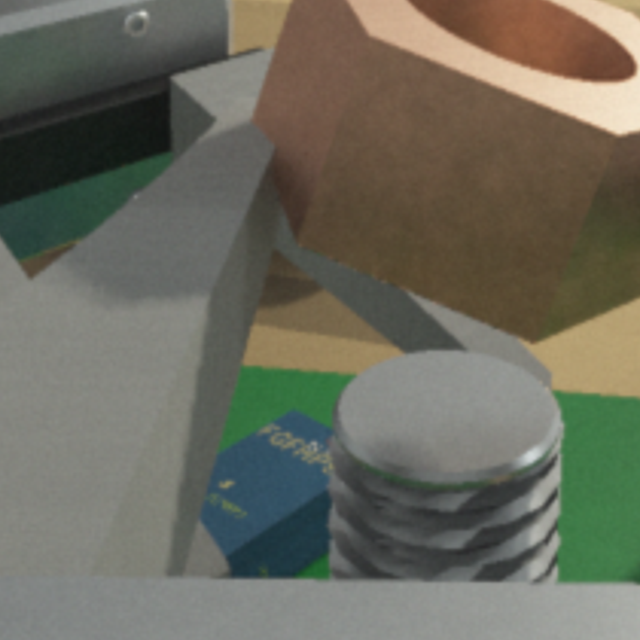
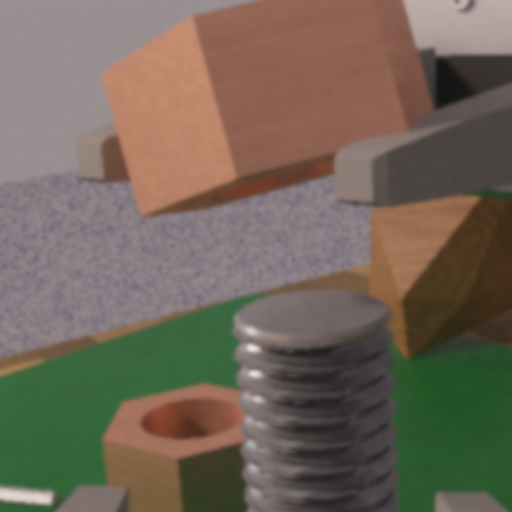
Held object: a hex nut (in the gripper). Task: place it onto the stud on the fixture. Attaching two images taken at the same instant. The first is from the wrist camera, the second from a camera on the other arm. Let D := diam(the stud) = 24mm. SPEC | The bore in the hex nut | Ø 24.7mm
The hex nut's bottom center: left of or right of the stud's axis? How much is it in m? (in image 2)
0.001 m left
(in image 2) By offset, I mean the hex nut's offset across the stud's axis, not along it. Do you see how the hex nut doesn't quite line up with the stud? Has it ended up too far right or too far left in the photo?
It's ended up too far left.
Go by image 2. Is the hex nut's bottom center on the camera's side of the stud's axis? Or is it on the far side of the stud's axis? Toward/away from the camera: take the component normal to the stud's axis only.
camera's side
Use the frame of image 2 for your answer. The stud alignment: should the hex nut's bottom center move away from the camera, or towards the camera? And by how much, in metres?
0.002 m away
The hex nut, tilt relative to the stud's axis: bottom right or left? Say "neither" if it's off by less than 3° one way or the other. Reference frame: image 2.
right
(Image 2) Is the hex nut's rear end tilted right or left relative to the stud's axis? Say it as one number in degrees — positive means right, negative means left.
-12.4
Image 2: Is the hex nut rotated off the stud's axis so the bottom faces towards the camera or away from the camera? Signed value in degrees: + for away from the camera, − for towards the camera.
-13.9
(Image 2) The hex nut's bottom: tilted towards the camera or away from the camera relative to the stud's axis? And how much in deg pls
13.9° towards
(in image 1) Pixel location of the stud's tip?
(446, 406)
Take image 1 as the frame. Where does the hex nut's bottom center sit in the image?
(450, 206)
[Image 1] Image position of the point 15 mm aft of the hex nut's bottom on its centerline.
(500, 72)
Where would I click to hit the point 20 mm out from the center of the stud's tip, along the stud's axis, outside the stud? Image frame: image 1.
(450, 217)
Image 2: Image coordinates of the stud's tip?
(312, 310)
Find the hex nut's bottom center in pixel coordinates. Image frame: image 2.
(295, 177)
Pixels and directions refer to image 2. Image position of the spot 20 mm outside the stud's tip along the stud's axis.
(304, 175)
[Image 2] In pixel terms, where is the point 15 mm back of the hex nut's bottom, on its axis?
(266, 72)
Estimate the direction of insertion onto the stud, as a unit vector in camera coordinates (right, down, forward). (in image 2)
[0.06, 0.96, 0.27]
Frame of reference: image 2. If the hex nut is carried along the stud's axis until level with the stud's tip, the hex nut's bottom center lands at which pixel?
(302, 314)
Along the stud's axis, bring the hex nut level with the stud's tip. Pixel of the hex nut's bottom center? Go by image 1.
(447, 393)
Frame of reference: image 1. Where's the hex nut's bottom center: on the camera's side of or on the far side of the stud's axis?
far side
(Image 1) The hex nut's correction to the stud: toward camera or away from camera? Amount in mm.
Toward camera, 2 mm.
